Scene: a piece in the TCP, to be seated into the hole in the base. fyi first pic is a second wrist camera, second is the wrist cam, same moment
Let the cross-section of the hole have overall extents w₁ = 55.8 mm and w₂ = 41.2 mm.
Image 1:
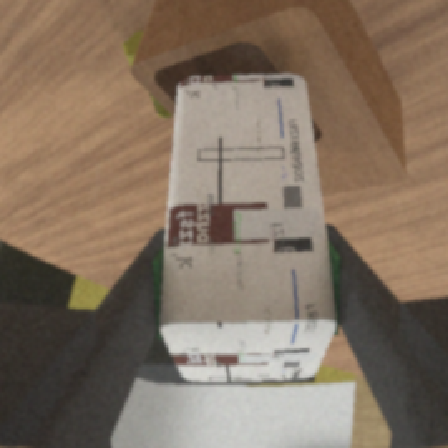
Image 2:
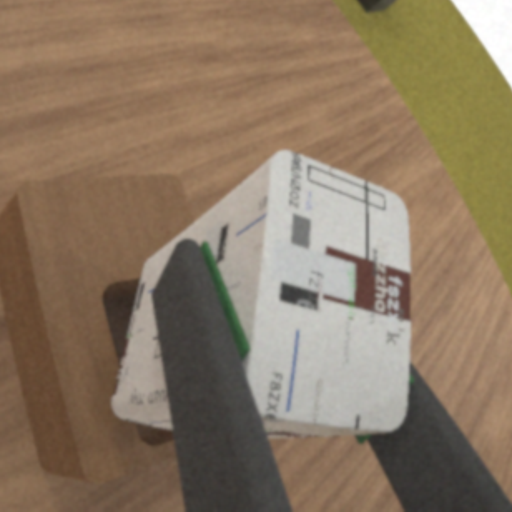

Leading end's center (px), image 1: [243, 133]
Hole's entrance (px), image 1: [241, 108]
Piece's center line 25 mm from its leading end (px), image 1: [244, 195]
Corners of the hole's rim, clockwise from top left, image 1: [146, 73], [252, 37], [327, 139], [232, 160]
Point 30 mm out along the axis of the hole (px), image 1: [229, 182]
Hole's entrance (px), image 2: [173, 353]
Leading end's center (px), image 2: [186, 347]
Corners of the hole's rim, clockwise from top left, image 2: [97, 285], [197, 267], [241, 412], [142, 451]
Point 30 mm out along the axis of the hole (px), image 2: [229, 336]
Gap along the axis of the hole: 11 mm
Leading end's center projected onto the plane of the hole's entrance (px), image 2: [168, 352]
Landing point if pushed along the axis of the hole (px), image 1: [246, 108]

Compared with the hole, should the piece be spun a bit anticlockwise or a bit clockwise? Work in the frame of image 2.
anticlockwise

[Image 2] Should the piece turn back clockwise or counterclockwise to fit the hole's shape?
counterclockwise

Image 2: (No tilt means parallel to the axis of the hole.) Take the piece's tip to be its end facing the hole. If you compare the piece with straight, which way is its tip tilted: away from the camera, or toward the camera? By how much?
Away from the camera, 10 degrees

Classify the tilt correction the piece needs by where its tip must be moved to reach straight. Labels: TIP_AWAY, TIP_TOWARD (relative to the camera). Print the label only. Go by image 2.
TIP_TOWARD

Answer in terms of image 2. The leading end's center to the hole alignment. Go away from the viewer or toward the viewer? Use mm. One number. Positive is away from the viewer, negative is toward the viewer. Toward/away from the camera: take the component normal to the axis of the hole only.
+2

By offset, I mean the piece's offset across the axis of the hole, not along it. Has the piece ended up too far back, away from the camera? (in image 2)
No
